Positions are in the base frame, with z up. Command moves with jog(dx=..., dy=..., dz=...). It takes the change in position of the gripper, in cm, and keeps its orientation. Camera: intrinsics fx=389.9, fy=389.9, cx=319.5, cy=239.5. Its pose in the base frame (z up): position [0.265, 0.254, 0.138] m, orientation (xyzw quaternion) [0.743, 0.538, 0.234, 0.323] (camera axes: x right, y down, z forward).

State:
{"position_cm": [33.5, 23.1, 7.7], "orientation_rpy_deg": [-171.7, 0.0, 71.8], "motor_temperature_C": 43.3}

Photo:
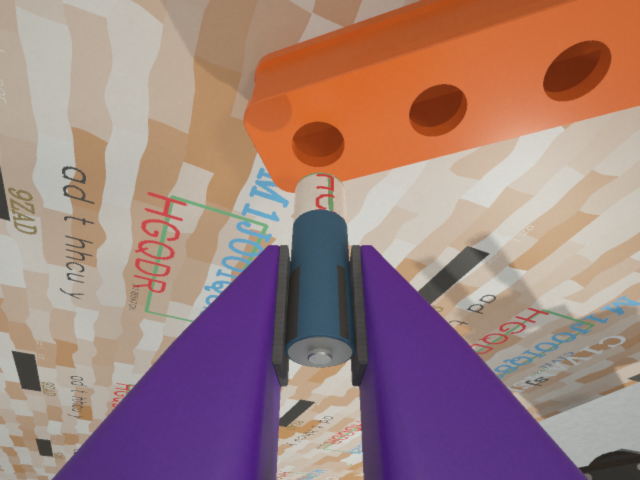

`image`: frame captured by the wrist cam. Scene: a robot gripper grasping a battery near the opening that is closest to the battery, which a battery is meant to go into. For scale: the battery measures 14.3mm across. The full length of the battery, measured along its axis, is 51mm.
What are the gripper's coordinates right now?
[33.5, 23.1, 7.7]
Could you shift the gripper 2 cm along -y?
jog(dx=0.0, dy=-2.0, dz=0.0)
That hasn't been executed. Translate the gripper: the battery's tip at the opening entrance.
jog(dx=-0.4, dy=0.1, dz=-1.8)
